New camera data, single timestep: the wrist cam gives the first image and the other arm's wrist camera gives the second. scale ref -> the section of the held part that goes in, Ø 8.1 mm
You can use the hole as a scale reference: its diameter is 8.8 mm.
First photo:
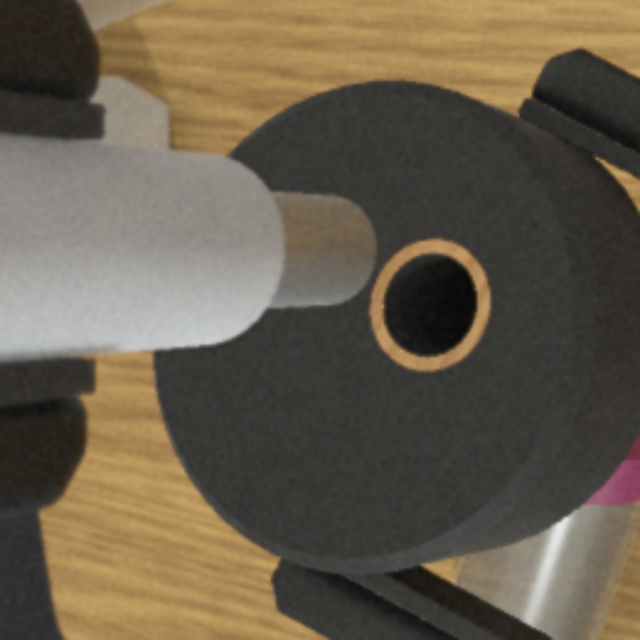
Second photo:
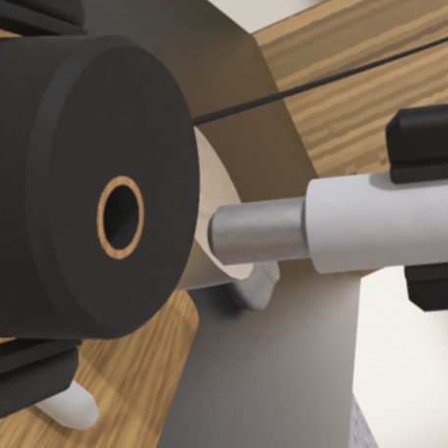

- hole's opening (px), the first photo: (430, 304)
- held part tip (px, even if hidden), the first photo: (338, 250)
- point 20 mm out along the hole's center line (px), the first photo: (274, 286)
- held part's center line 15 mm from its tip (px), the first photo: (190, 249)
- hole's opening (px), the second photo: (121, 217)
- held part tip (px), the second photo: (215, 236)
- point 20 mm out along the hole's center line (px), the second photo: (269, 217)
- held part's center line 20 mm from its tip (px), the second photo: (361, 221)
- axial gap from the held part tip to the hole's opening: 12.0 mm
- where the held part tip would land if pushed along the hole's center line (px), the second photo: (130, 235)
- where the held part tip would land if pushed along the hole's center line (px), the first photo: (424, 264)

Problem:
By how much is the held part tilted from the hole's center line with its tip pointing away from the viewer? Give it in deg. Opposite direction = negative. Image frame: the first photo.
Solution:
-1

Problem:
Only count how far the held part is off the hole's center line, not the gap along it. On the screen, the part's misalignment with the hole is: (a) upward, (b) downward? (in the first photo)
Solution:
(a) upward

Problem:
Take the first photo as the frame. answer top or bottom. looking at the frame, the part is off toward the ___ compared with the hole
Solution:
top

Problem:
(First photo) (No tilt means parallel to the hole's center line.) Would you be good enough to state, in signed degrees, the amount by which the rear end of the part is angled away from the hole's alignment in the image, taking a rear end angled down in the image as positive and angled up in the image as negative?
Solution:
+6°

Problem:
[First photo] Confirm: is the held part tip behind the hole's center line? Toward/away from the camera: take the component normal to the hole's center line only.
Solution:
yes

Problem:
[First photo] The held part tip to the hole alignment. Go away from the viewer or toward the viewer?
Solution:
toward
